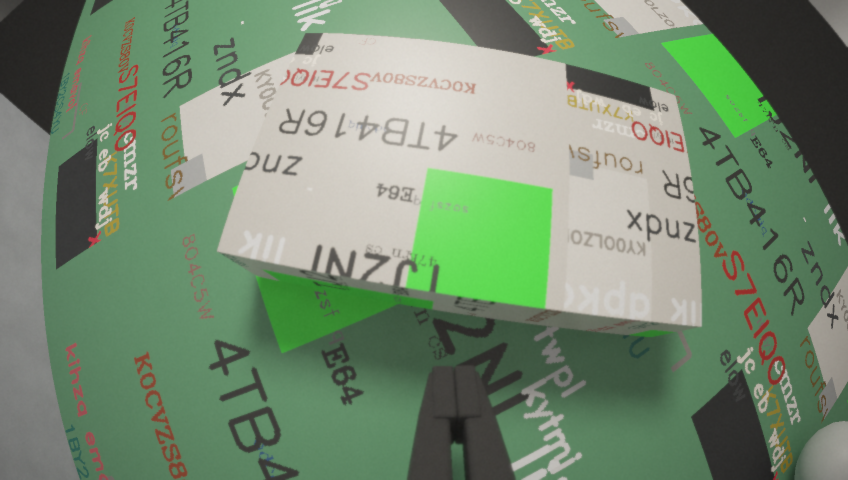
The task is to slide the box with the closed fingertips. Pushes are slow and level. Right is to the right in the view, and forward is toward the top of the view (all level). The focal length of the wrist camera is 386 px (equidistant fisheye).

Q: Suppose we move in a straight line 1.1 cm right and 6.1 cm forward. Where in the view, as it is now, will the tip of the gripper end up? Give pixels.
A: (478, 212)

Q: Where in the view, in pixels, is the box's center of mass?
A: (481, 174)

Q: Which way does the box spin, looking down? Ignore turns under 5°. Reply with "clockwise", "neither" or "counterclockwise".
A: neither
